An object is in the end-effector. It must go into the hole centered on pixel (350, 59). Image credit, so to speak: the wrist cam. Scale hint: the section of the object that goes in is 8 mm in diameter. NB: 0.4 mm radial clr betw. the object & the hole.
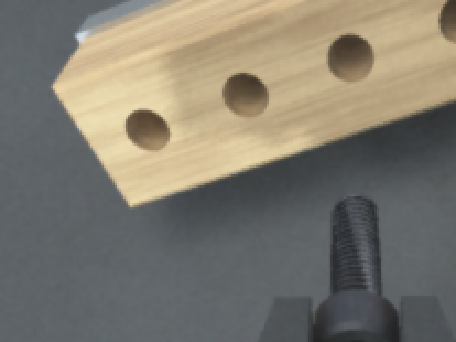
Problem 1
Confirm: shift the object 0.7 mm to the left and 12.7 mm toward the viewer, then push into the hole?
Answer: No. Tilt the object's tail end 5° toward the viewer, pivoting on its leading end. Then make that move, and guide it straight in.

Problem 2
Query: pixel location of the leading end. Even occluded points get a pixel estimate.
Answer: (355, 212)

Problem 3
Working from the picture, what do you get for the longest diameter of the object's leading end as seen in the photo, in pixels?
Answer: 46 px

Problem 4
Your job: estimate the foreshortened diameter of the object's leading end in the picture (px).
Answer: 37 px

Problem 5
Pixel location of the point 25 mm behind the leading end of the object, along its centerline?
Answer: (356, 318)

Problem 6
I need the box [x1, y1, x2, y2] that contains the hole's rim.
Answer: [327, 34, 374, 82]

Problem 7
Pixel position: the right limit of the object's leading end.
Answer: (377, 212)

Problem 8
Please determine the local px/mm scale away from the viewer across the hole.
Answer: 5.6

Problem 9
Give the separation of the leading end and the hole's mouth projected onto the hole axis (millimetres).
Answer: 31.5 mm

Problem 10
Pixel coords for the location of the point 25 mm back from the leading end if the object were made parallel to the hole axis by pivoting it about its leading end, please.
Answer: (355, 307)

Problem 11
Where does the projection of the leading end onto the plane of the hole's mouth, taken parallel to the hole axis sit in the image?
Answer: (354, 124)

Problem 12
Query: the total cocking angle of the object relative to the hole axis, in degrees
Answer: 5°
